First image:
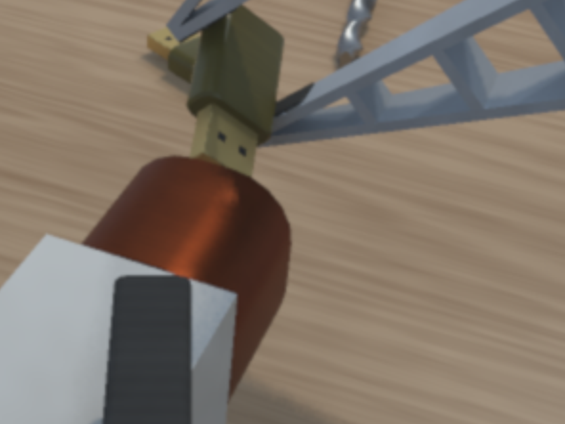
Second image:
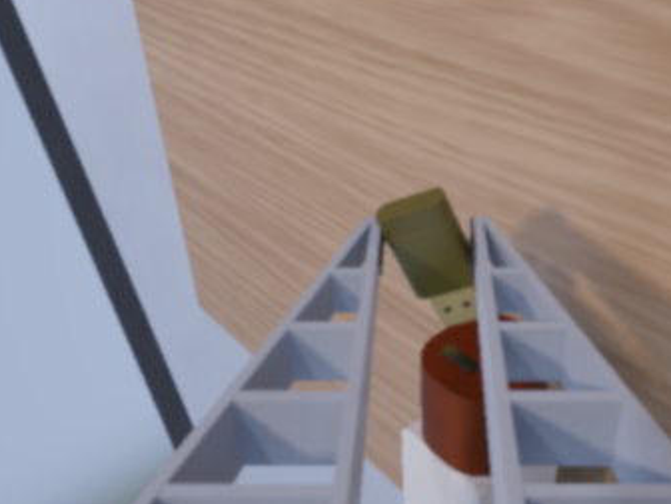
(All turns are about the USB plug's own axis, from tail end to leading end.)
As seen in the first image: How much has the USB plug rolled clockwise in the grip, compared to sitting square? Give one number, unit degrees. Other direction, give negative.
-3
